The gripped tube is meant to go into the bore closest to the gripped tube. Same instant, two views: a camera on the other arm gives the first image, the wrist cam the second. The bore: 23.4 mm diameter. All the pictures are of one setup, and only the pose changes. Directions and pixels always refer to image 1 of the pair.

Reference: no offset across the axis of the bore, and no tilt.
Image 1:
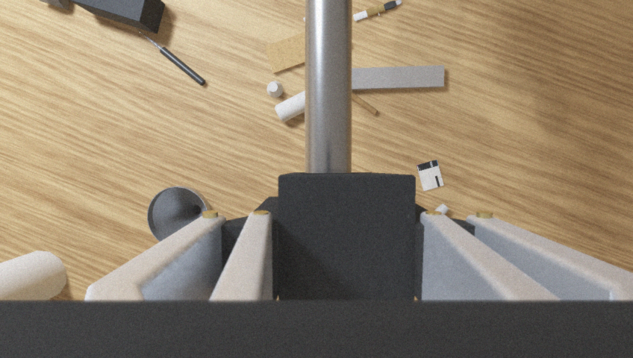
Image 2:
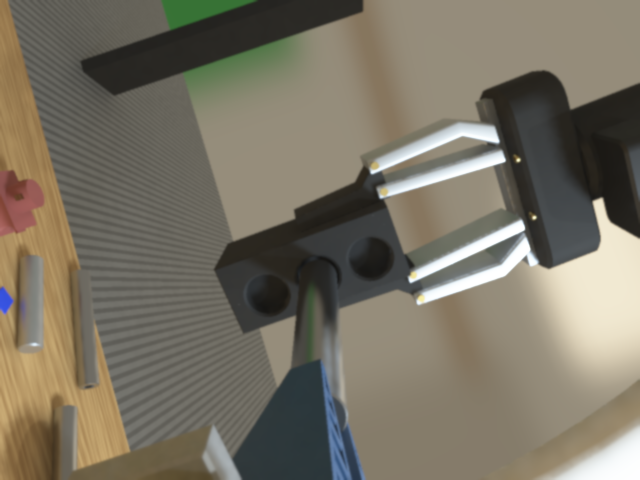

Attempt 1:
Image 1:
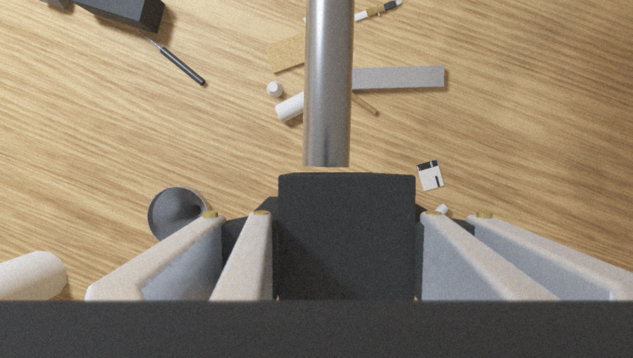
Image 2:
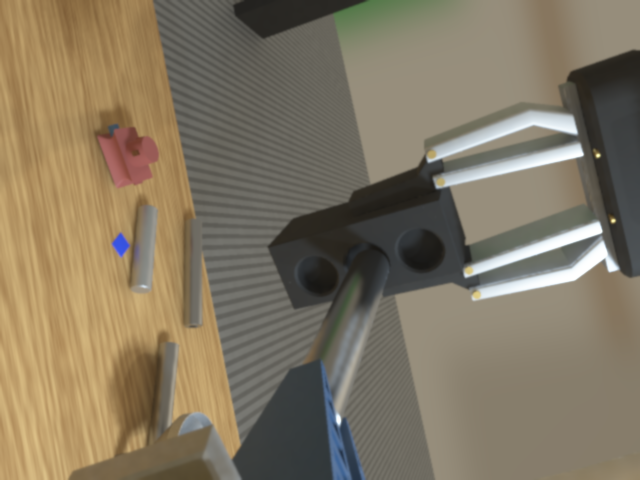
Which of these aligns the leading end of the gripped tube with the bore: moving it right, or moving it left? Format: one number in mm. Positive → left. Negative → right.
-1.1

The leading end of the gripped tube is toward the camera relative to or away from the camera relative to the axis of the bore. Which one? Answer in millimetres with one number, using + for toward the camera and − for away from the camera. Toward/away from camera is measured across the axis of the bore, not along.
2.7
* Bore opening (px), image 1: [328, 173]
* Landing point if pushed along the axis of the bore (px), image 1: [325, 173]

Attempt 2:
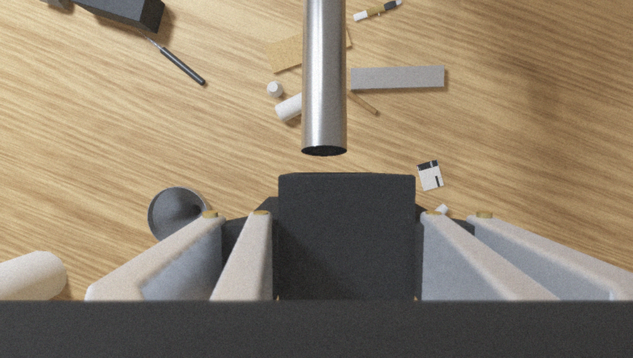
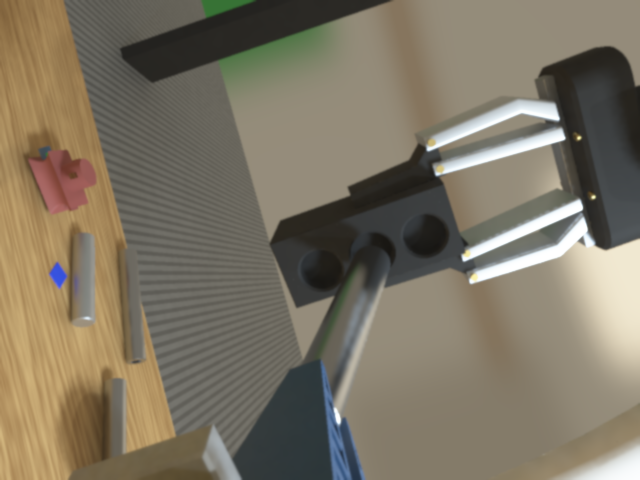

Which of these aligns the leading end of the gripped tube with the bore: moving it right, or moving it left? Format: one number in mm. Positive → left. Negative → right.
-1.9

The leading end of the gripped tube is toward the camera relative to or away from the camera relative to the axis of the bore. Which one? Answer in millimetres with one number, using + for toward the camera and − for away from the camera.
-1.2
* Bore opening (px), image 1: [328, 173]
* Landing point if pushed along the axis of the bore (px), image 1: [324, 173]

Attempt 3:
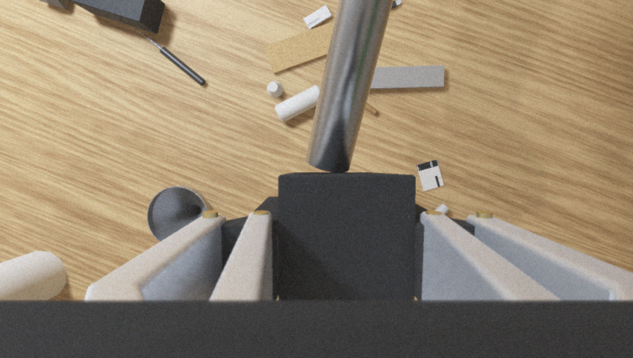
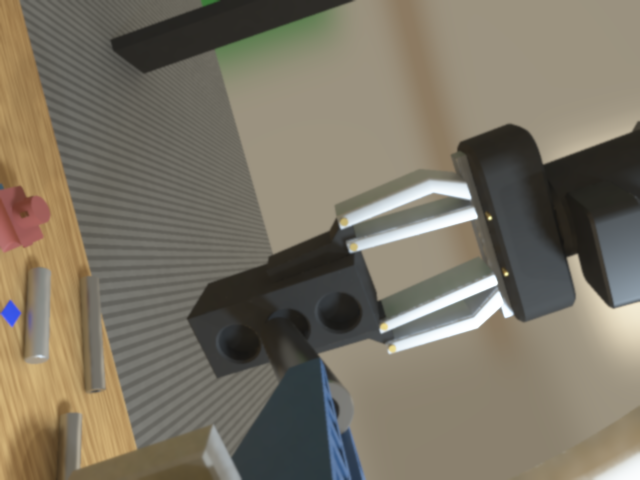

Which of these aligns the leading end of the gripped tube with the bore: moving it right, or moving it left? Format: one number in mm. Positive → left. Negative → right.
-0.5

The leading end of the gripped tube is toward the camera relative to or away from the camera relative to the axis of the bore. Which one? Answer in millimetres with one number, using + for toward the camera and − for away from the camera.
-4.8
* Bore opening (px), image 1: [328, 173]
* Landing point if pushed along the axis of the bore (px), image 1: [327, 172]

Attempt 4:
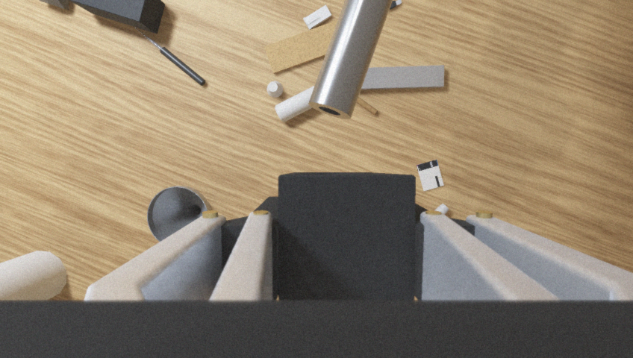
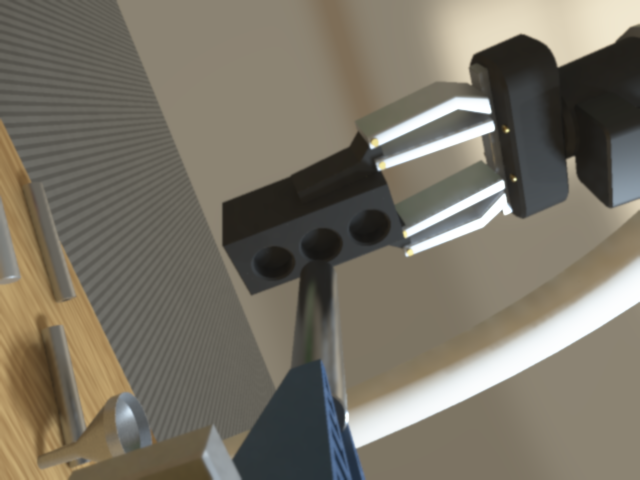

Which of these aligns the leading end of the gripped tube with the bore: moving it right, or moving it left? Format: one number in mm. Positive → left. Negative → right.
0.5

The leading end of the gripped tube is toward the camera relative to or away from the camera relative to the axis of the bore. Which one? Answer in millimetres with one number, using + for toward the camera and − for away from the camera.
-5.6
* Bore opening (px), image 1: [328, 173]
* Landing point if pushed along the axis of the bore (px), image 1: [329, 172]
